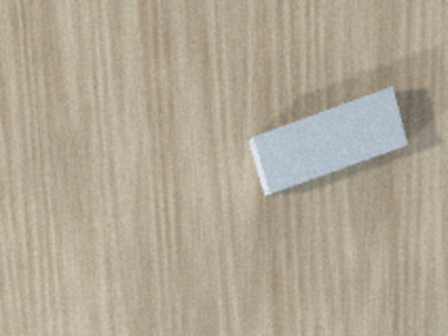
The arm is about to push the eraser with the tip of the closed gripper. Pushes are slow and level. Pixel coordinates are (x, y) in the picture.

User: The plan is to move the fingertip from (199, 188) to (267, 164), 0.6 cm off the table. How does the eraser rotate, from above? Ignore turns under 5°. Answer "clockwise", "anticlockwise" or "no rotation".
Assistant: no rotation
